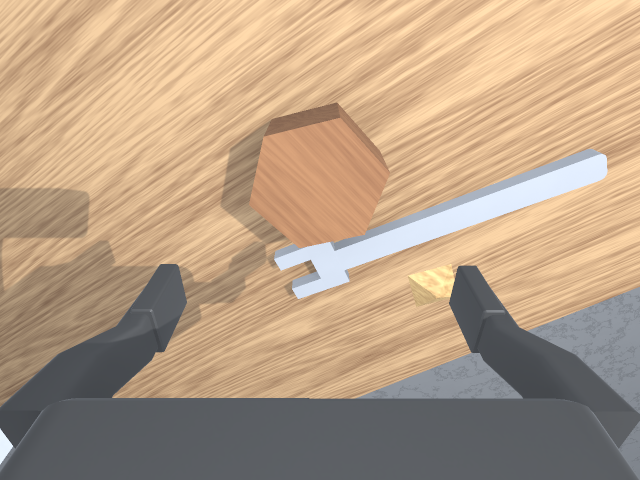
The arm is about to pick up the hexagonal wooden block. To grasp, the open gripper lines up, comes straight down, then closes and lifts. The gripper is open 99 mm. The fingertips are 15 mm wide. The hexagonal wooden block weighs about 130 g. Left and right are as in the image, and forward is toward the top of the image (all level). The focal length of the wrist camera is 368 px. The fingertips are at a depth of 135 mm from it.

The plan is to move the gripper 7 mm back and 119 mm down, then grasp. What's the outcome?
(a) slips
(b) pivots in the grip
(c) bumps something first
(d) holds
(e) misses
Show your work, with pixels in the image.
Open fingertips: [242, 179] and [393, 179]
Their height above the table: 26 mm
Way in: clear.
The fingers overlap it by 17 mm from their tips.
Width at the pads: 85 mm
Once gripped, the pads press on it about 15° from head-on.
Weight: about 130 g
Center of mass: [317, 176], 1 mm horizontally from the middle of where it's gripped
The pads can hold that.
Answer: d

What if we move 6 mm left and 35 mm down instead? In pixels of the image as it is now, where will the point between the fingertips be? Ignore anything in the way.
[305, 236]

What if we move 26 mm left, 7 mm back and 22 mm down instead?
[257, 265]

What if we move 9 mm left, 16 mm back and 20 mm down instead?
[298, 285]

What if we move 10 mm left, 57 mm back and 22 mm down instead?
[299, 347]

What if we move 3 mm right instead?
[325, 284]

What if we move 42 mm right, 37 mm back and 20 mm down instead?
[408, 321]

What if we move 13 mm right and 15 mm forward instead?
[355, 249]

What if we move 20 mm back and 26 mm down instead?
[318, 283]
